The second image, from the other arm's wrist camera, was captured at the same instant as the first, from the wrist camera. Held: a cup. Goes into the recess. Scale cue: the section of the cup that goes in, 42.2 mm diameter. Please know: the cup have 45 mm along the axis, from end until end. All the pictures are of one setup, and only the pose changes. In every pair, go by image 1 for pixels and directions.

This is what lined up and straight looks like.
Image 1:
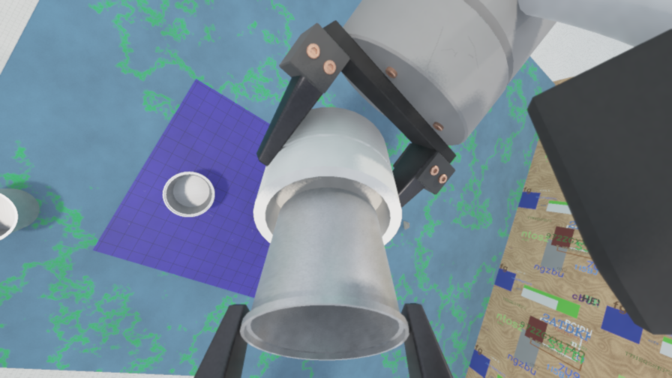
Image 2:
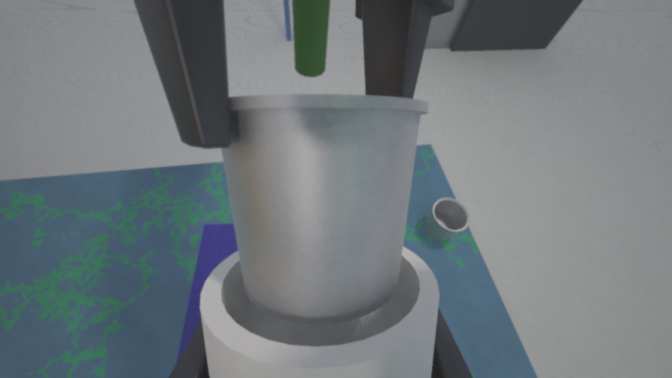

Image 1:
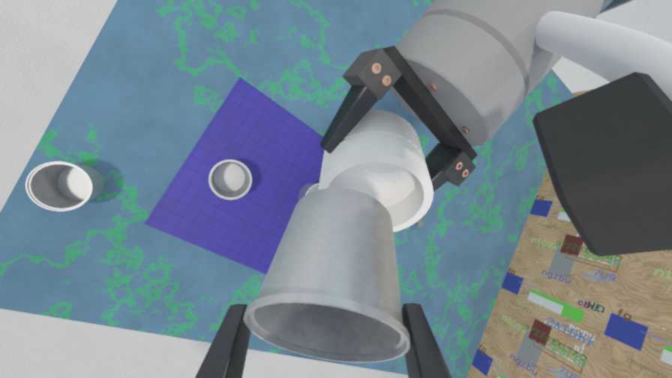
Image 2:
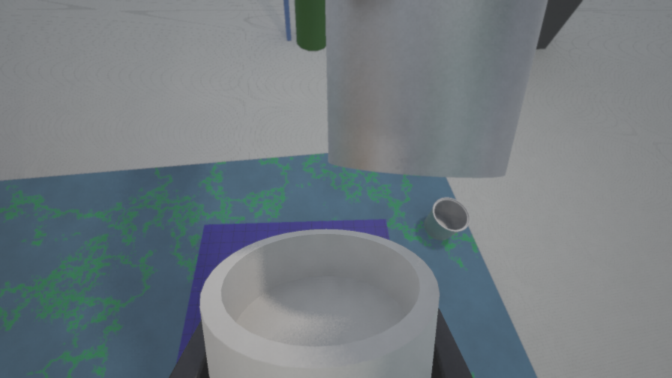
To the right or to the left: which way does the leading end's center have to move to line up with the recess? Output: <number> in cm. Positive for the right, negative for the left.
1.52

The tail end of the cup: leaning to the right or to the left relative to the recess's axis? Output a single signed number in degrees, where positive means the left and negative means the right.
4

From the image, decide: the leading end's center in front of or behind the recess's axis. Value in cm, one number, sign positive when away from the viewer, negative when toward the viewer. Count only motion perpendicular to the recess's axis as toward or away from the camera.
-1.72
